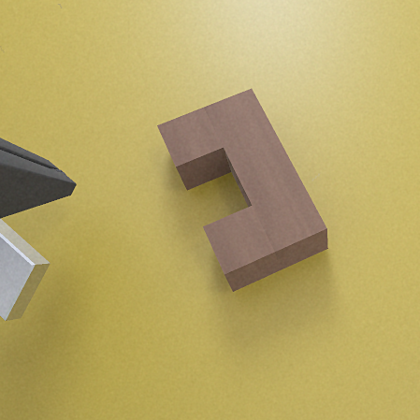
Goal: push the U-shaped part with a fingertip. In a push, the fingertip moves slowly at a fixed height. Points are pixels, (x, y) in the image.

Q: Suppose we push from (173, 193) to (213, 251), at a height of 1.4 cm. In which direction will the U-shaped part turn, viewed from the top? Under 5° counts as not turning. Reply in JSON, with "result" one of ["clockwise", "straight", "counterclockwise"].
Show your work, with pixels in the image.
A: In the image, it goes mostly down.
The center of mass is at (248, 184). Projected to the push's height, it's at (247, 179).
The push's line passes left of the center of mass.
Pushing down, left of the center of mass, turns it counterclockwise.
Answer: {"result": "counterclockwise"}
